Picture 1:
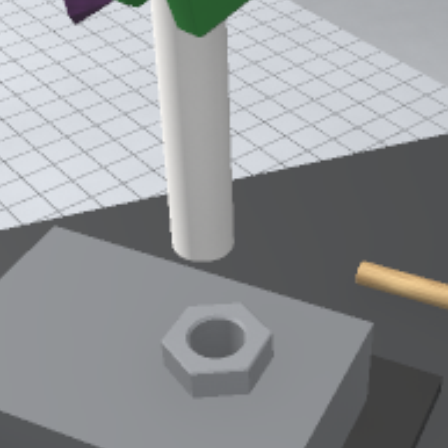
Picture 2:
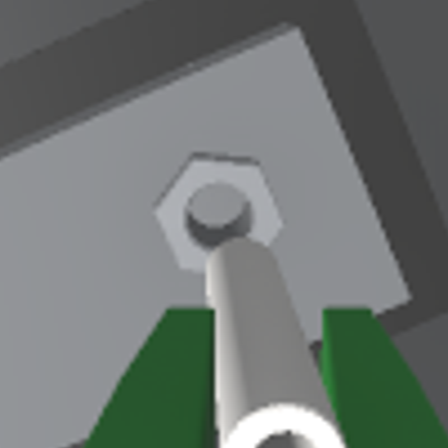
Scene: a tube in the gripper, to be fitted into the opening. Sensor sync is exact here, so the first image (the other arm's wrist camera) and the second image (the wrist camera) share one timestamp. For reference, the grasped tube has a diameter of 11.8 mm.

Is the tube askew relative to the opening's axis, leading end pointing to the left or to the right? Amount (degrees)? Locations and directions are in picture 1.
Left, 1.1 deg
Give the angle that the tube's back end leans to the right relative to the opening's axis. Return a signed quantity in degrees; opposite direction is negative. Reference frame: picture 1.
+1.1
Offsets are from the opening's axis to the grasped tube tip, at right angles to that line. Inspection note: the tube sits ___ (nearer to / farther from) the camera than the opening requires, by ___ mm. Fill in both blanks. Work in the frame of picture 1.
Nearer to, 3.6 mm
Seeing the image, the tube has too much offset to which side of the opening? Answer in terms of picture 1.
The left
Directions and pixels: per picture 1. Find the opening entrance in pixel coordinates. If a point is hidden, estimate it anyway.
(217,336)
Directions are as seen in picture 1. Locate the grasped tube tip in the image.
(203,242)
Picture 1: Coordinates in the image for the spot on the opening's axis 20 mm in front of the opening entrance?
(211,265)
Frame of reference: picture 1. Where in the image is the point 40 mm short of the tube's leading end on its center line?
(191,46)
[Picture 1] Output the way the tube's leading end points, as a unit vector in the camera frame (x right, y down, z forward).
[-0.05, 0.73, 0.68]
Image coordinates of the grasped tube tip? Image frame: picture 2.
(242,273)
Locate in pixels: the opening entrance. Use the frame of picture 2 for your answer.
(220,218)
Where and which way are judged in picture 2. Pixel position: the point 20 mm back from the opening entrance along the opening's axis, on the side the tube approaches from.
(225,242)
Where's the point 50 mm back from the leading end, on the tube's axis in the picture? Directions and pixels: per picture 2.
(262,362)
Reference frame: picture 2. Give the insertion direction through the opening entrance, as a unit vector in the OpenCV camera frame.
[-0.08, -0.20, 0.98]
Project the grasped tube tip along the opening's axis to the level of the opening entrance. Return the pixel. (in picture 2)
(232,234)
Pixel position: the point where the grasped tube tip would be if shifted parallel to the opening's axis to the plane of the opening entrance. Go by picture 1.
(212,348)
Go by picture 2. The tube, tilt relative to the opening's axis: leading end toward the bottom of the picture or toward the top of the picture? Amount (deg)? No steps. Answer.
Down, 2.0 deg
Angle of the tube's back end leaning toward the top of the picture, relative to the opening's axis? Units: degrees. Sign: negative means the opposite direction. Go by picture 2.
+2.0
